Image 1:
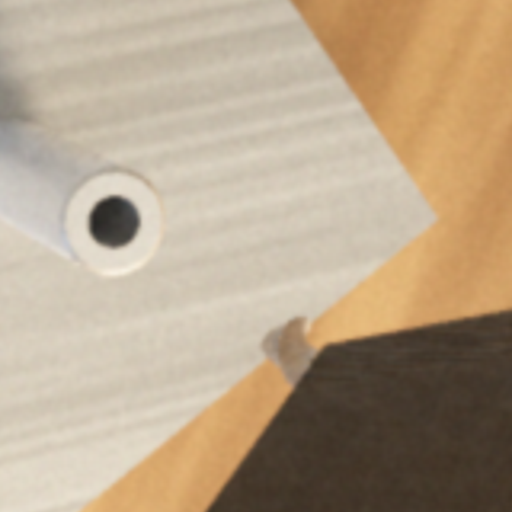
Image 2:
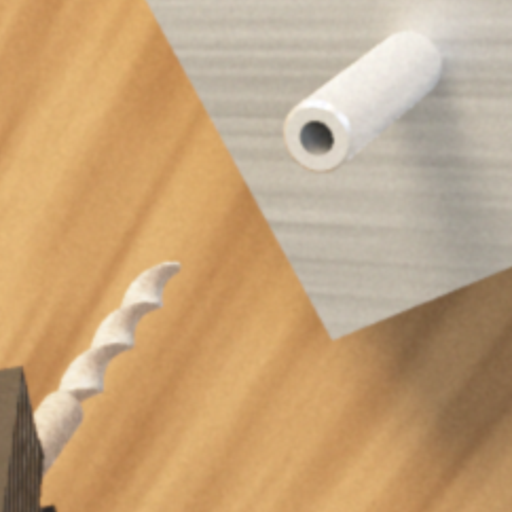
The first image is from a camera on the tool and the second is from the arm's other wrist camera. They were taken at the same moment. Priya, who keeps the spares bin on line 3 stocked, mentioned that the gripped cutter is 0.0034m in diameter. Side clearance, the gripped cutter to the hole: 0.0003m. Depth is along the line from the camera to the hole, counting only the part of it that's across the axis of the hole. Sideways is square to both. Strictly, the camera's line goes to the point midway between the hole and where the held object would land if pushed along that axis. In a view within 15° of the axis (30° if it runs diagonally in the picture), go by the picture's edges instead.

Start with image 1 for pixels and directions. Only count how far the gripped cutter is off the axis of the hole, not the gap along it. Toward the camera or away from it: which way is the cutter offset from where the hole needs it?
Toward
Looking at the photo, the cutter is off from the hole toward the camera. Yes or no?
Yes
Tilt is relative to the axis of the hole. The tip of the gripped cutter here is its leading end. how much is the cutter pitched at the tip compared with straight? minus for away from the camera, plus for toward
-9°
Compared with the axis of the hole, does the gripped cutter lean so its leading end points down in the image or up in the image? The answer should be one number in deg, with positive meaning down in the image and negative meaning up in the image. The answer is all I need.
-5
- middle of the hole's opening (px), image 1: (114, 222)
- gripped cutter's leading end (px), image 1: (285, 335)
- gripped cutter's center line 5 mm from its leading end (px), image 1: (300, 353)
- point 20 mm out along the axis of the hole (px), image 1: (204, 269)
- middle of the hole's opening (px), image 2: (316, 138)
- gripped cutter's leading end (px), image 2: (164, 270)
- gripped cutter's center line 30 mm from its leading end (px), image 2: (56, 420)
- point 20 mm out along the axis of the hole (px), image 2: (239, 199)
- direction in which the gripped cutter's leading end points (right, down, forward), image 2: [0.30, -0.44, 0.85]
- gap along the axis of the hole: 40 mm
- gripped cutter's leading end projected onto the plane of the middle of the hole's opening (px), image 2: (331, 137)
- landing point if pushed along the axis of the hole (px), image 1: (92, 229)
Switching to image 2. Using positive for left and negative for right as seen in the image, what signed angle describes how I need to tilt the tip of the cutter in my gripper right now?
-10°
